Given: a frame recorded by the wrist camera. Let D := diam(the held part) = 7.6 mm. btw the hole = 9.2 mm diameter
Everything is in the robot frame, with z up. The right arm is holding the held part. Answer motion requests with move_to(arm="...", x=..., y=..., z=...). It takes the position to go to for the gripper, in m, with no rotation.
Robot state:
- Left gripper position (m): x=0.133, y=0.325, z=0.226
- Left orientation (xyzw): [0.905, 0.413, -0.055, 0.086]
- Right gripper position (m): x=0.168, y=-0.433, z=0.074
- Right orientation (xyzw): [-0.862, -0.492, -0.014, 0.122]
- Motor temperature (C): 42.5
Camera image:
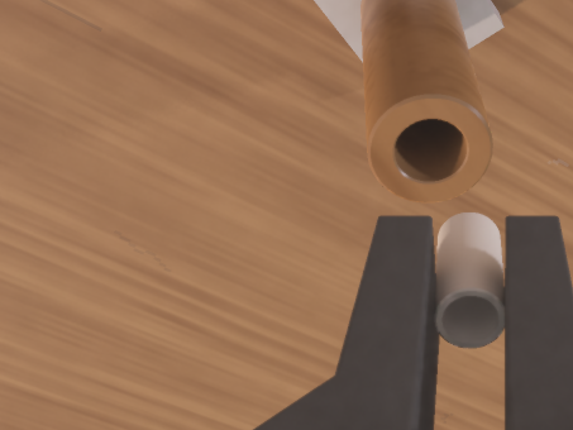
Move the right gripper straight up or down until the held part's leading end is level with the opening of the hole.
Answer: move_to(arm="right", x=0.168, y=-0.433, z=0.063)

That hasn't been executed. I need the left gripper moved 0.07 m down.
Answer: move_to(arm="left", x=0.133, y=0.325, z=0.156)
